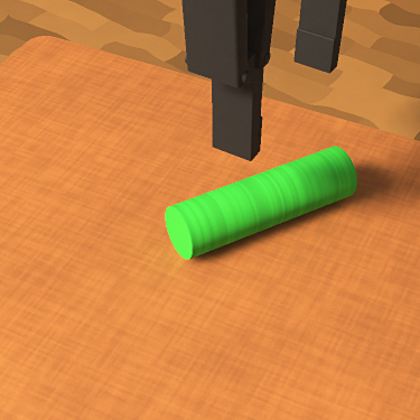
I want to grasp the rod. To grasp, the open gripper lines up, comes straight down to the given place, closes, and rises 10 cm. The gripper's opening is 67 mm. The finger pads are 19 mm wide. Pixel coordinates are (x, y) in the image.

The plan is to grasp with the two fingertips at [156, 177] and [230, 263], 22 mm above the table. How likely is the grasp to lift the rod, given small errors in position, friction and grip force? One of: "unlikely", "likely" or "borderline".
unlikely
